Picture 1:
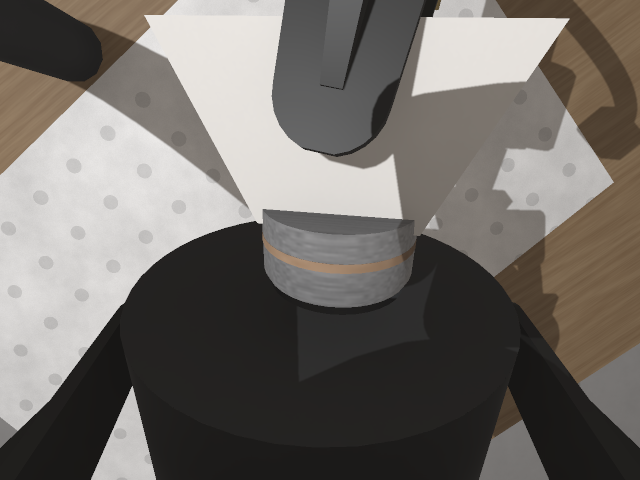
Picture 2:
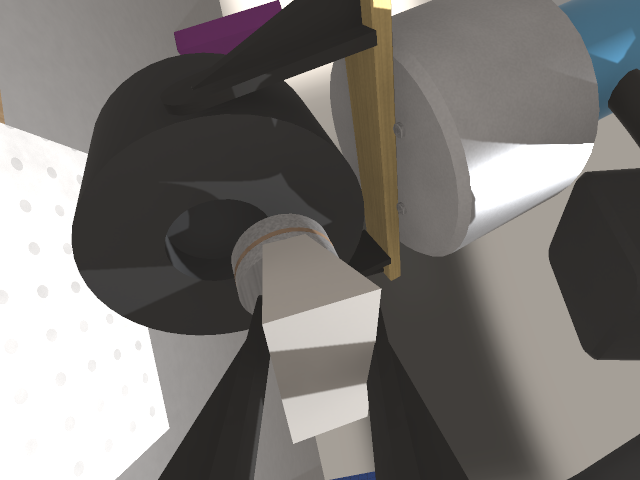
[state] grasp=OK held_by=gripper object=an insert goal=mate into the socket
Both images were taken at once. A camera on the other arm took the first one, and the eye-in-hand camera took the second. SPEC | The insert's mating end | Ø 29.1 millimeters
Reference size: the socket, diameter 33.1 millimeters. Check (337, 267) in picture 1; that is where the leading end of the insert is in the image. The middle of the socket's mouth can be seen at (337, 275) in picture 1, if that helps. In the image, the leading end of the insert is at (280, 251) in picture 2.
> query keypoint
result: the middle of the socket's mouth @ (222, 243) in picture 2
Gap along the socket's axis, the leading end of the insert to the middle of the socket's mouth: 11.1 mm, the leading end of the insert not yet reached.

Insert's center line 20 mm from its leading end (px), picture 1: (341, 170)
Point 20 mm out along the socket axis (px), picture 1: (340, 199)
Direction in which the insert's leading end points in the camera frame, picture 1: [-0.02, 0.91, 0.42]
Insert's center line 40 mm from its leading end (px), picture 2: (324, 370)
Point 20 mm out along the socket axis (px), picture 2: (232, 290)
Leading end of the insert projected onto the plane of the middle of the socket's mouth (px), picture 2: (271, 227)
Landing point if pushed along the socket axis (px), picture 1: (335, 313)
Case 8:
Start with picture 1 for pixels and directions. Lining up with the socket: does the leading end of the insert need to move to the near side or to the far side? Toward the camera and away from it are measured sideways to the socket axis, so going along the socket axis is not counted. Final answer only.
Far side
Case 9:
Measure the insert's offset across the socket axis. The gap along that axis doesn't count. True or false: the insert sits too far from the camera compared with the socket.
False
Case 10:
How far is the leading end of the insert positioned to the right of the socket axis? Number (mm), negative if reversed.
-0.1
